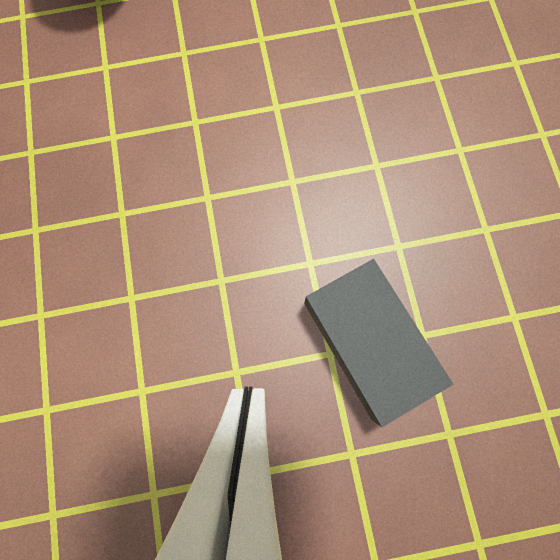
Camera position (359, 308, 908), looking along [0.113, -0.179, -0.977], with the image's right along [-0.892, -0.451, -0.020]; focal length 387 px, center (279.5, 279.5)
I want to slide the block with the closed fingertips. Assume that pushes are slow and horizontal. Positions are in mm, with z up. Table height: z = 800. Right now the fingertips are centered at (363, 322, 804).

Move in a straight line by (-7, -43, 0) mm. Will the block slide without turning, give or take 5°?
No.
